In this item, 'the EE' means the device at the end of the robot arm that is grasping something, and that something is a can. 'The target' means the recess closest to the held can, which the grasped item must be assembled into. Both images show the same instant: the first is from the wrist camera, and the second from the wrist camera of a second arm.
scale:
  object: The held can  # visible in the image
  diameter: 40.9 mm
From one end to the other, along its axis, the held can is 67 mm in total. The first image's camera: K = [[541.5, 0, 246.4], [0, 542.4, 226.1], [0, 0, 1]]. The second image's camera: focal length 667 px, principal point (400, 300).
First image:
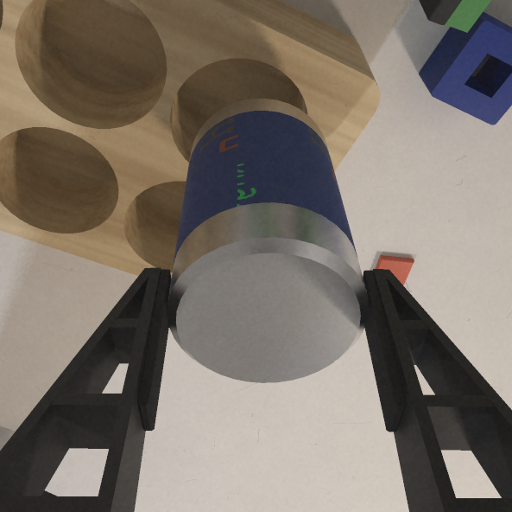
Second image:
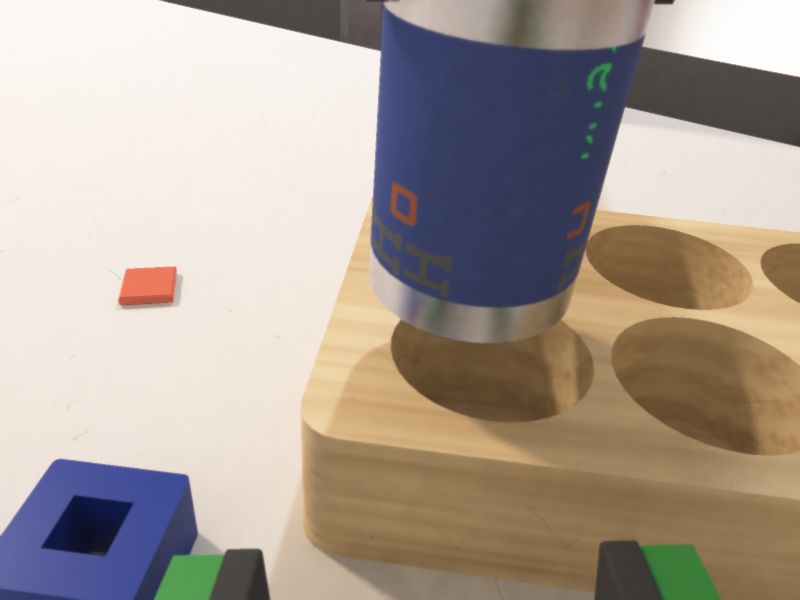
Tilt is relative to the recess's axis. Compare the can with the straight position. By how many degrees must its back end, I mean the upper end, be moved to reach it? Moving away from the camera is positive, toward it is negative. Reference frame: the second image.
+2.2°

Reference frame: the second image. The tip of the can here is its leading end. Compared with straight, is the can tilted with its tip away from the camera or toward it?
It's tilted with its tip away from the camera.

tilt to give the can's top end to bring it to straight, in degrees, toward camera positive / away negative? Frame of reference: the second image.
-2.2°

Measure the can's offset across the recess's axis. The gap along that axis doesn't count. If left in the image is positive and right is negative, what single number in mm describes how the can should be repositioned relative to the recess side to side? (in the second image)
-7 mm

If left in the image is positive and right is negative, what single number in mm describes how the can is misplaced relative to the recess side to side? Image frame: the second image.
+7 mm

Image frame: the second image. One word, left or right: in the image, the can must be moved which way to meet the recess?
right
